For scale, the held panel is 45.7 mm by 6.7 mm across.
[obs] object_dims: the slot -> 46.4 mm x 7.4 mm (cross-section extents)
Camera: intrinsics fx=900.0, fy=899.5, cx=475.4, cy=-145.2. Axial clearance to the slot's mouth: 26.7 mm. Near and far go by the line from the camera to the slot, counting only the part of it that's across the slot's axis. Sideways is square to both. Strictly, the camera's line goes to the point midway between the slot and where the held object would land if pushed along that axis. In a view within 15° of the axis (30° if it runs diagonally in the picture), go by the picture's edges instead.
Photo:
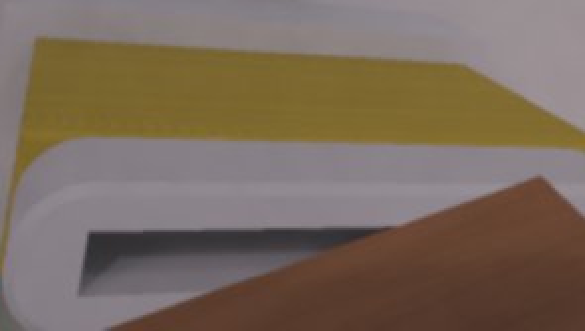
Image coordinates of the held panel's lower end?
(342, 273)

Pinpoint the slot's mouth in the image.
(284, 258)

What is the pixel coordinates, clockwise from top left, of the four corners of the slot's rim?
(88, 231), (458, 225), (450, 281), (77, 297)

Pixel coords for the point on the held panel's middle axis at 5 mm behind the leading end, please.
(362, 307)

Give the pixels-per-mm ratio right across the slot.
8.8

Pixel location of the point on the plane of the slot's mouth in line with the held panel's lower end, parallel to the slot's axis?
(281, 179)

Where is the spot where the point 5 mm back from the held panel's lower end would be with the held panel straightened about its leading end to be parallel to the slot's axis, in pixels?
(357, 297)

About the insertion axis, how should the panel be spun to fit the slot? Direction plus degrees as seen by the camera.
CW 15°

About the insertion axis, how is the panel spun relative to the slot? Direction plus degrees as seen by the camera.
CCW 15°

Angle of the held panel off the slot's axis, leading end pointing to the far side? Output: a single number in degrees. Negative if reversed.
-14

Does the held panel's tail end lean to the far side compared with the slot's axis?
yes

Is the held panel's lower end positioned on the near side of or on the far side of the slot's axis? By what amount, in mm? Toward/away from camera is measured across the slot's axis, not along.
near side, 9 mm

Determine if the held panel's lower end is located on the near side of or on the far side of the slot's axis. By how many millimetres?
near side, 9 mm
